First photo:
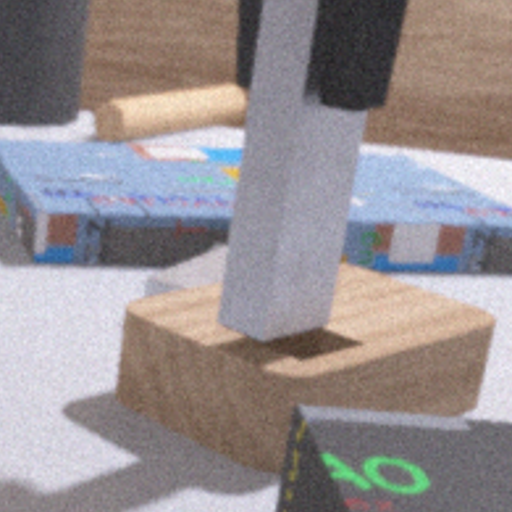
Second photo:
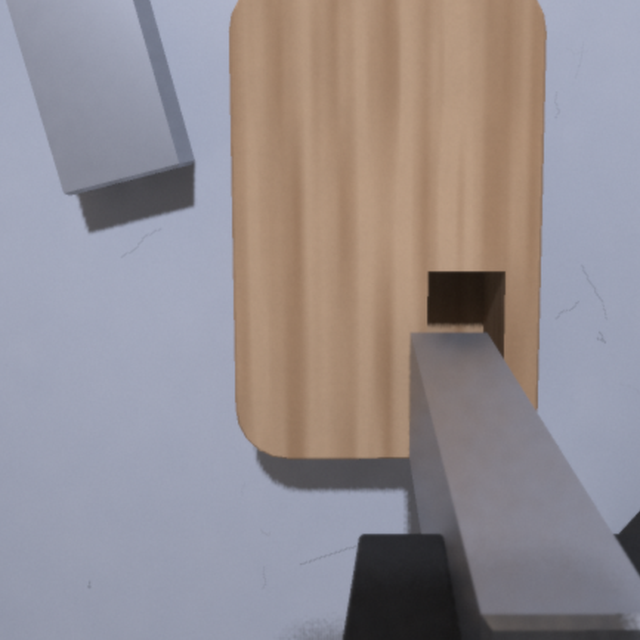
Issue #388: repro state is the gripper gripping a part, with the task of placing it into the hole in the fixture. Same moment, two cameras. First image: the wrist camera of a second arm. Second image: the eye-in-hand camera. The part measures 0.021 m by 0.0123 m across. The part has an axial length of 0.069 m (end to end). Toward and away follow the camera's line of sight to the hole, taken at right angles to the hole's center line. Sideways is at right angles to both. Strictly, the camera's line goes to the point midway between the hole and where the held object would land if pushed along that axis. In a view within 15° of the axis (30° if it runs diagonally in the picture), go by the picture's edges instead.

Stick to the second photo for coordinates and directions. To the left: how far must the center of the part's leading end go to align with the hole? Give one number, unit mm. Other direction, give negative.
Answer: -6.5
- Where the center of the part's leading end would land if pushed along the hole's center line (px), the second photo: (444, 385)
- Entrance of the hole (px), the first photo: (309, 342)
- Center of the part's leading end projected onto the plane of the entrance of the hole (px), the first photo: (269, 344)
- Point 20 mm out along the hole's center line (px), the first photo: (325, 250)
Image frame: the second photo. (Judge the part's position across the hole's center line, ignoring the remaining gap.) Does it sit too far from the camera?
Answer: Yes.
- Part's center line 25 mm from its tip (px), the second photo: (471, 466)
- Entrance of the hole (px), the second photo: (465, 335)
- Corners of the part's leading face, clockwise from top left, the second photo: (414, 335), (482, 335), (480, 452), (413, 452)
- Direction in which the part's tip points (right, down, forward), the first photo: [-0.07, 0.93, 0.37]
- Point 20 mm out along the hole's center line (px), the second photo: (486, 376)
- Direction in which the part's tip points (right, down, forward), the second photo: [-0.01, -0.10, 1.00]
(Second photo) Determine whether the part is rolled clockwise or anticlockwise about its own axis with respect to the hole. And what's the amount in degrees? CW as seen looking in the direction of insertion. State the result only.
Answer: 0°
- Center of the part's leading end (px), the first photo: (272, 326)
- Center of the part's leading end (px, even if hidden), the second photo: (447, 394)
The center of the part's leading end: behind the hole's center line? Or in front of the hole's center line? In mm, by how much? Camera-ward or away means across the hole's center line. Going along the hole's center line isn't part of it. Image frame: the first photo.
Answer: 5.1 mm in front
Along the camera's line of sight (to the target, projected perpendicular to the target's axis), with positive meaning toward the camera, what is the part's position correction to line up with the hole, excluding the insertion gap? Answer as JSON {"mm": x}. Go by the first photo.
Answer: {"mm": -5.1}
